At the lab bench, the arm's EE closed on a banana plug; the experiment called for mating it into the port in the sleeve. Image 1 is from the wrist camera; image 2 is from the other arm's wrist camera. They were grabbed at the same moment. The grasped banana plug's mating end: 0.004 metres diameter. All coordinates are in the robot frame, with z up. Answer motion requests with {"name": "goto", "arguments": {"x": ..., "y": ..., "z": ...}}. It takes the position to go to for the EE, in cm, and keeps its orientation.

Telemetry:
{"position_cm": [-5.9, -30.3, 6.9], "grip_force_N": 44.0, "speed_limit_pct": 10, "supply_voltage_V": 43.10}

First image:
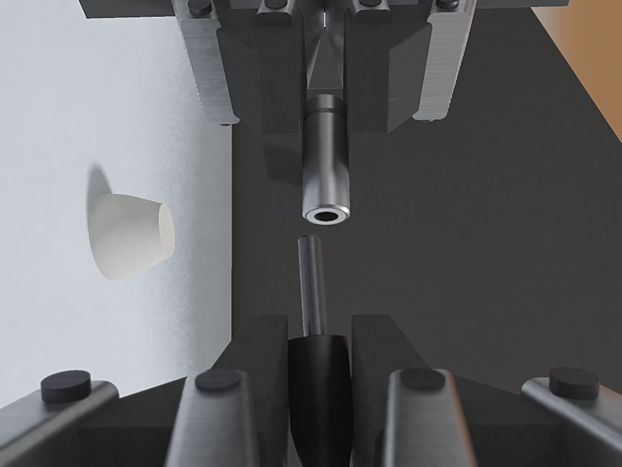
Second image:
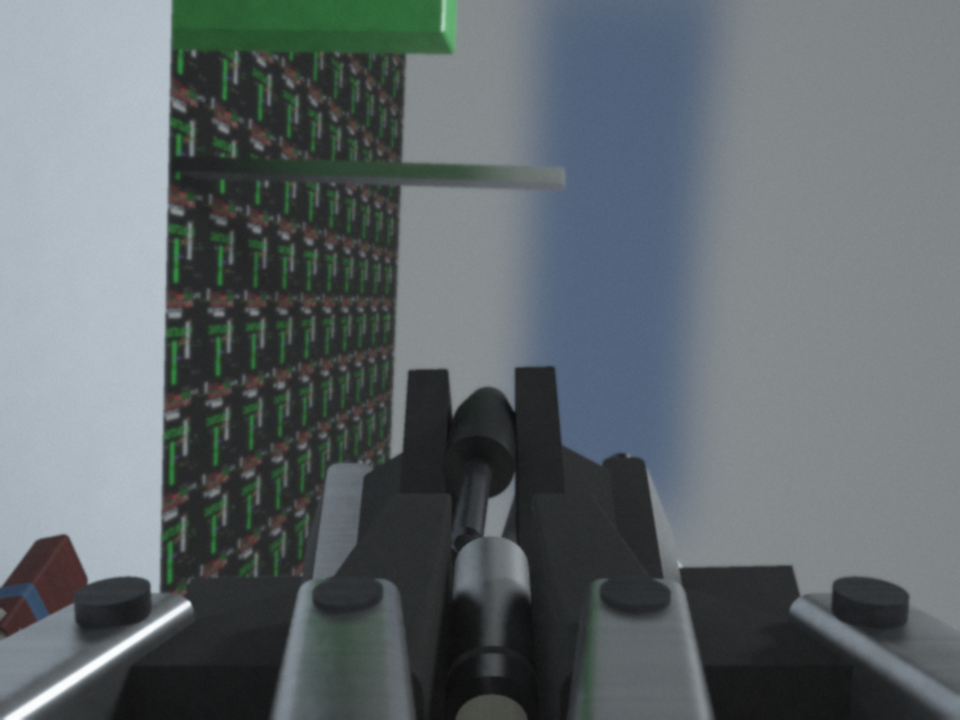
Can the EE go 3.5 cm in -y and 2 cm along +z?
{"name": "goto", "arguments": {"x": -5.9, "y": -33.8, "z": 8.9}}
